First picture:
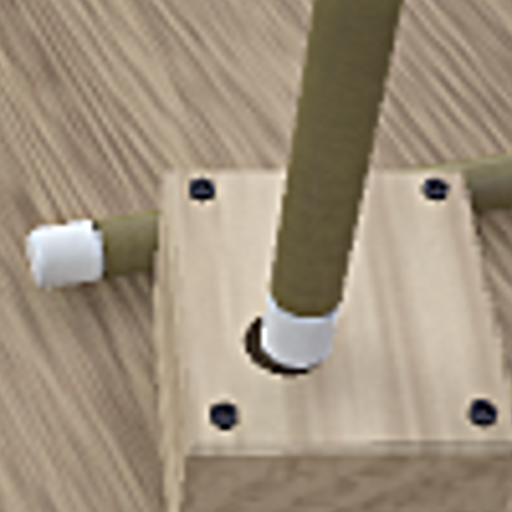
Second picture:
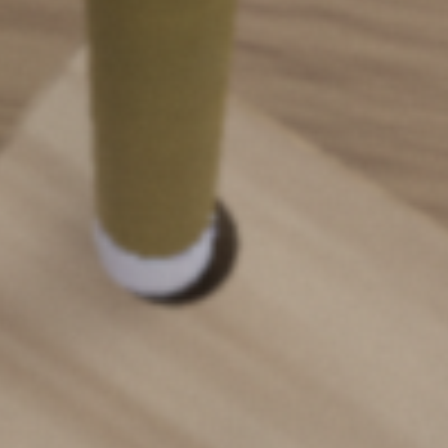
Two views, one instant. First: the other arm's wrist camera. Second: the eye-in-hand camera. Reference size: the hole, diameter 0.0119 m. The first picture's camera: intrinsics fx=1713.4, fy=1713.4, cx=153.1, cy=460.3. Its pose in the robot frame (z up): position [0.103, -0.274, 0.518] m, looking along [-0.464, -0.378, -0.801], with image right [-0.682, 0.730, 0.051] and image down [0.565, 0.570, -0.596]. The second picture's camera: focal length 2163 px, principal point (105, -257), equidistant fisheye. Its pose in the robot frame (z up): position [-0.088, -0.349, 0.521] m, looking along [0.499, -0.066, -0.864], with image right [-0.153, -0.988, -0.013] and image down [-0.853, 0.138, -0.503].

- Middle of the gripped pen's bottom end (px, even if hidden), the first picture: (296, 344)
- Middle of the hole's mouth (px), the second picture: (173, 243)
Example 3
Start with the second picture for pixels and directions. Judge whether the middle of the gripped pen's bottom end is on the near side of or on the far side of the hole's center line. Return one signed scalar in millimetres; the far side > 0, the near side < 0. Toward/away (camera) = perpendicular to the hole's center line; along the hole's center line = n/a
-0.4
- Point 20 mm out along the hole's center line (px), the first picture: (302, 244)
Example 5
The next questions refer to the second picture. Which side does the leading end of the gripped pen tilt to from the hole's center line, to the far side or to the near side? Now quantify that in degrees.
0°
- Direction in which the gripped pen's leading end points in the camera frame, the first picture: [-0.05, 0.60, 0.80]
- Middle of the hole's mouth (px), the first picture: (285, 343)
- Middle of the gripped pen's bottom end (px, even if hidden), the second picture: (154, 243)
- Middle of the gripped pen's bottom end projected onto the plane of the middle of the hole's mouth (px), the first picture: (295, 349)
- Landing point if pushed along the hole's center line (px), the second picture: (154, 246)
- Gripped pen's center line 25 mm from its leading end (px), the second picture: (156, 150)
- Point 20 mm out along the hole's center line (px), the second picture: (177, 171)
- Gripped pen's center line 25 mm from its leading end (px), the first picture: (318, 219)
